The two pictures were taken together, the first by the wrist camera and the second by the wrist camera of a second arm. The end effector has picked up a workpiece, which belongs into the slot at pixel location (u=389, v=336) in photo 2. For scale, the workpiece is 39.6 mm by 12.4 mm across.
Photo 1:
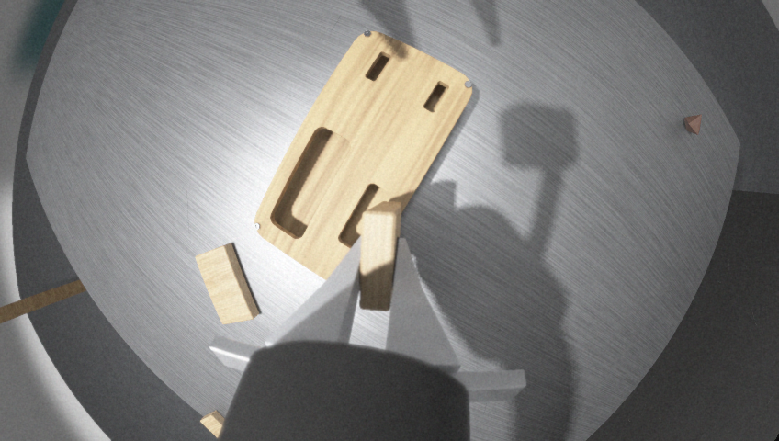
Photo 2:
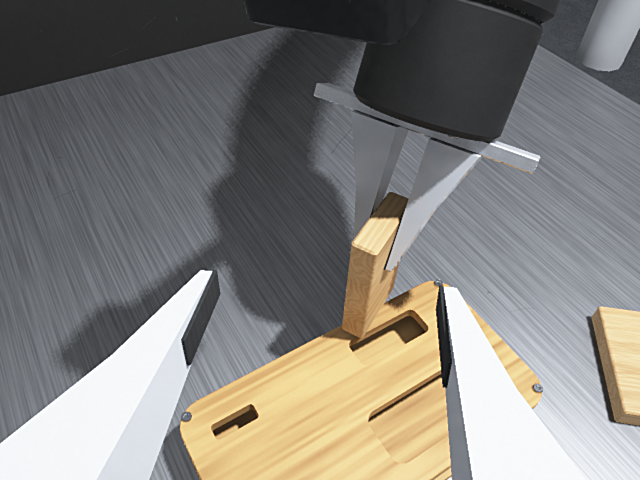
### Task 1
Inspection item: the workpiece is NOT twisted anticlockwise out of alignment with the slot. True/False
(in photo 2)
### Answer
False
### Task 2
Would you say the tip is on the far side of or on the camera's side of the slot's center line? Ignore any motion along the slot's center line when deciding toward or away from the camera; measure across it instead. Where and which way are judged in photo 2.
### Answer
Far side
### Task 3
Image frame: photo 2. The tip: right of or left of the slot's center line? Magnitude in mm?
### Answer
Left, 13.8 mm
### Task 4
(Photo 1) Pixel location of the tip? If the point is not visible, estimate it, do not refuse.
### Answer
(389, 234)
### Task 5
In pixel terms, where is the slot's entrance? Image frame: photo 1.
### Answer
(363, 217)
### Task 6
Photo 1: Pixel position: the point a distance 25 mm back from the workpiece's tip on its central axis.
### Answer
(386, 242)
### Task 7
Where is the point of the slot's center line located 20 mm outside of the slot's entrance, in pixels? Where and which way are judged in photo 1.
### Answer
(357, 221)
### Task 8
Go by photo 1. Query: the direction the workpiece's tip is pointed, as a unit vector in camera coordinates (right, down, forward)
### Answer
[0.11, -0.11, 0.99]
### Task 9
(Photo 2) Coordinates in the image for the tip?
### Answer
(368, 307)
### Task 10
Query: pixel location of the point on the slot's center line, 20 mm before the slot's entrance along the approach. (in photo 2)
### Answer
(394, 314)
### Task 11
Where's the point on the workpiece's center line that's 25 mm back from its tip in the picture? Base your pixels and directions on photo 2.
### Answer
(373, 278)
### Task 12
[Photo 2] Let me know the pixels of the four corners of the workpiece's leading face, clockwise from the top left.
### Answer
(375, 279), (392, 287), (361, 337), (343, 328)
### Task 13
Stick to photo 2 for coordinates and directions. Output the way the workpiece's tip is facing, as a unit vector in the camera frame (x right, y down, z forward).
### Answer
[-0.03, 0.67, 0.74]
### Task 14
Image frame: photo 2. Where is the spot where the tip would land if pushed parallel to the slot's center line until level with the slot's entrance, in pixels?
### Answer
(367, 310)
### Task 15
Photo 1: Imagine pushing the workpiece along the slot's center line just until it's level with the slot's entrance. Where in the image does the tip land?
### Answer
(390, 233)
